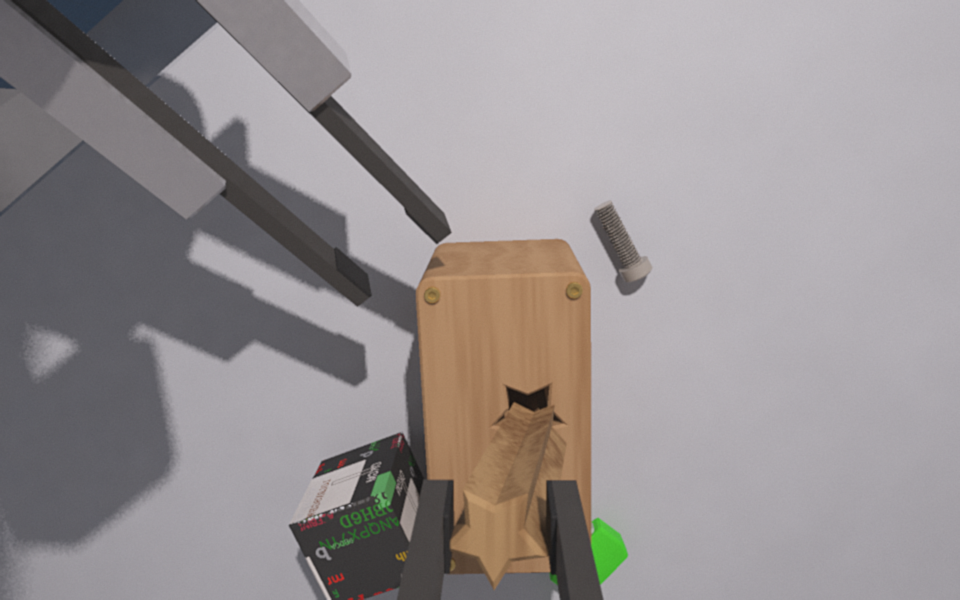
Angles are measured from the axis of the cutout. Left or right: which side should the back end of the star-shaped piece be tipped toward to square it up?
Right
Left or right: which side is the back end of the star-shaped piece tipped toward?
Left
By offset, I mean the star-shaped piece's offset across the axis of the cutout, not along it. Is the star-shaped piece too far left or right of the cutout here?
right
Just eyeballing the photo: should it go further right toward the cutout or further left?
It should go further left.
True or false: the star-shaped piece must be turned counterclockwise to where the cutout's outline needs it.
True
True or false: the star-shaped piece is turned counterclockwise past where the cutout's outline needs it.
False
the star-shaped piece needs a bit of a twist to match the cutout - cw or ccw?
ccw
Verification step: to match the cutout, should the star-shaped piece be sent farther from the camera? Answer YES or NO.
NO
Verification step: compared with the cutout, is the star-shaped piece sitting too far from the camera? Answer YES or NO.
YES
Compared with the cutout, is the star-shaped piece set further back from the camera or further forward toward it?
Further back
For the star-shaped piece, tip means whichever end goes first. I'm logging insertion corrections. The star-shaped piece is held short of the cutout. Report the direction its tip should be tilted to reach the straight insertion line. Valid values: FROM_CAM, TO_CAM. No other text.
TO_CAM
